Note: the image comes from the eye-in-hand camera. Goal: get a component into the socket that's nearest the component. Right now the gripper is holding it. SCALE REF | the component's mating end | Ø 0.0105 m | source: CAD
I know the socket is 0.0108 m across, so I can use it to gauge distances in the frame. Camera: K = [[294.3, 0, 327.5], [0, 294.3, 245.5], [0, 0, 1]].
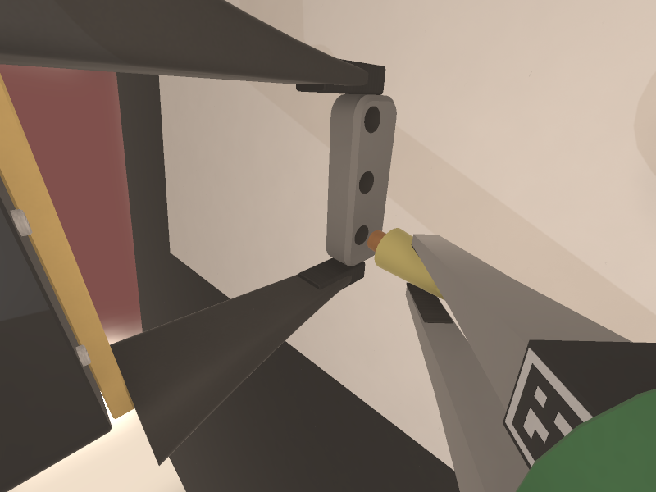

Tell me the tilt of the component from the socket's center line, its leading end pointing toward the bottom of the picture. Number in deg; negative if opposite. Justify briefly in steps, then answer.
Leading end at (374, 239)
30 mm back along its center line: (424, 268)
If it were straight, that would be at (428, 262)
The difference has a component of 6.9 px toward the bottom of the picture
At about 2.3 px/mm, that's 6.9 / 2.3 = 3.0 mm
Its tail end leans asin(3.0 / 30) = 6° that way, so its leading end points toward the top of the picture
Answer: -6

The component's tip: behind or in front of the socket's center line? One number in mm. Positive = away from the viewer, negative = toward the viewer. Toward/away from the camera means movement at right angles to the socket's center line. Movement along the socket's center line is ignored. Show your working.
Leading end at (374, 239), socket at (361, 235)
Gap along the axis ≈ 7.2 mm
Pushed straight in, it lands at (363, 234)
Its miss has a component of 1.3 px away from the viewer
Scale that way ≈ 1.12 px/mm
Offset = 1.3 / 1.12 = 1.2 mm
Answer: 1.2

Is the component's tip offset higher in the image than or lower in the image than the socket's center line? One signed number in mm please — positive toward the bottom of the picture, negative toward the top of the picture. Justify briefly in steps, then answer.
Leading end at (374, 239), socket at (361, 235)
Gap along the axis ≈ 7.2 mm
Pushed straight in, it lands at (363, 234)
Its miss has a component of 1.4 px toward the top of the picture
Scale that way ≈ 1.94 px/mm
Offset = 1.4 / 1.94 = 0.7 mm
Answer: -0.7
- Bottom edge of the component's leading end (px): (369, 247)
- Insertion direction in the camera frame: [-0.68, -0.35, 0.64]
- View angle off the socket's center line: 55°
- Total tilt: 6°
